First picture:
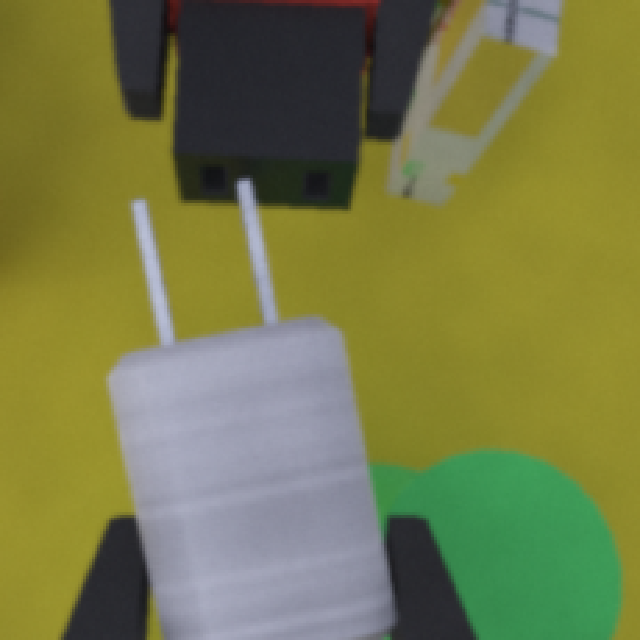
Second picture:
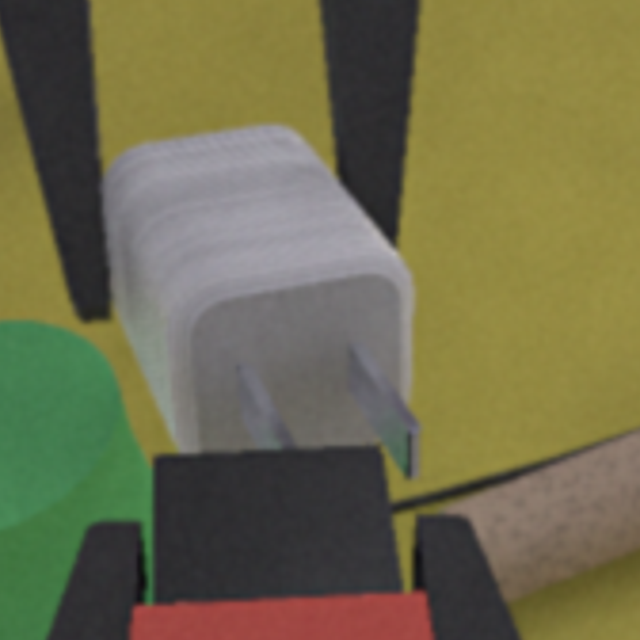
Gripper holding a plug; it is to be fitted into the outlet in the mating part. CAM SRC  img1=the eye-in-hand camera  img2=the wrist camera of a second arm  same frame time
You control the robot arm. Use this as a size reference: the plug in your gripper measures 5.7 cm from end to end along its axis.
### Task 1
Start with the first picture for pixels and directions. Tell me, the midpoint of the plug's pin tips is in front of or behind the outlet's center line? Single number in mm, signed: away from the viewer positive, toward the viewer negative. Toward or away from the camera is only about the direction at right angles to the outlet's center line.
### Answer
-0.9
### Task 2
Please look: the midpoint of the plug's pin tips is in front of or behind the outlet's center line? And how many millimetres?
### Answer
in front, 0.9 mm
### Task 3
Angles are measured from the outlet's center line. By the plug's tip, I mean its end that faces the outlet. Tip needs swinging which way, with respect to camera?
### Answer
Away from the camera.
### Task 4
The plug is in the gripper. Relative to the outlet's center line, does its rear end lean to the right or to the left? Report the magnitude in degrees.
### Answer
right, 14 degrees
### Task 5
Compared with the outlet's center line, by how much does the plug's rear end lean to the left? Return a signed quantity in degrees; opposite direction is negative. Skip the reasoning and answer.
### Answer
-14
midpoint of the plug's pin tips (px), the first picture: (191, 194)
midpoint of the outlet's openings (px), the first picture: (265, 183)
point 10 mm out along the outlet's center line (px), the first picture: (262, 262)
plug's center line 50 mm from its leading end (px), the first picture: (273, 593)
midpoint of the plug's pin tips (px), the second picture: (355, 468)
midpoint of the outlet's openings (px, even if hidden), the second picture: (268, 499)
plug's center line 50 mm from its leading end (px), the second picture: (222, 249)
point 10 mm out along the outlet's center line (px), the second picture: (263, 428)
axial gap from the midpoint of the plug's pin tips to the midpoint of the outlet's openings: 2.4 mm
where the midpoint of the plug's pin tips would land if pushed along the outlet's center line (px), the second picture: (358, 486)
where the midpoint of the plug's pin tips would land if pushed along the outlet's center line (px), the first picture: (192, 175)
